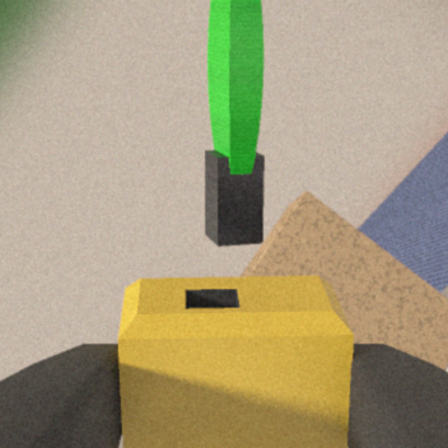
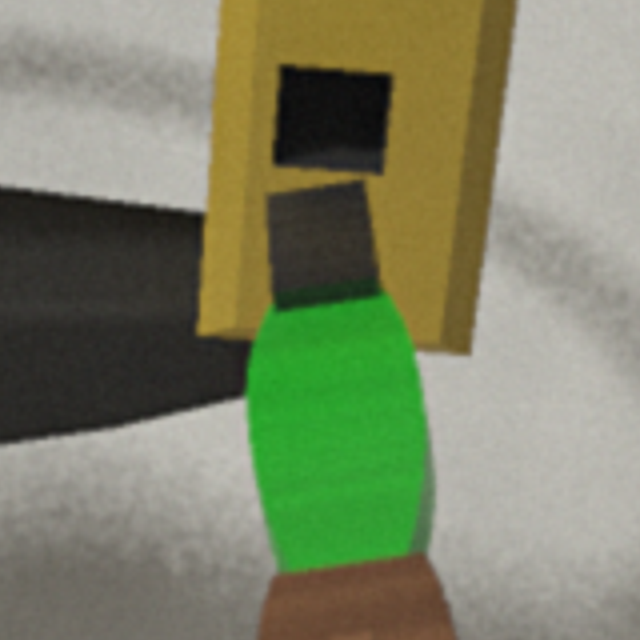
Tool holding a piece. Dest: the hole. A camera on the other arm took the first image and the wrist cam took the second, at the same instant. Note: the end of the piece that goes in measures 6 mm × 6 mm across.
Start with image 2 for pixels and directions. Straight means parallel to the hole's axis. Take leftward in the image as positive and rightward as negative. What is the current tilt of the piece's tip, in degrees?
3.6°
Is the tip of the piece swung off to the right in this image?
No.
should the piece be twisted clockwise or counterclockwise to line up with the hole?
clockwise
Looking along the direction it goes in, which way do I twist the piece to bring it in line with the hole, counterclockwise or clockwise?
Twist it 13.4° clockwise.
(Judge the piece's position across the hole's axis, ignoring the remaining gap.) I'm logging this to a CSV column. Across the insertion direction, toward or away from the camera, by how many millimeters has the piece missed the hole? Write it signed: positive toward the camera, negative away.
-3
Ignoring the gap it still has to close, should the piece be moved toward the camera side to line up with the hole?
Yes
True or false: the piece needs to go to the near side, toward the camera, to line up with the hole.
True
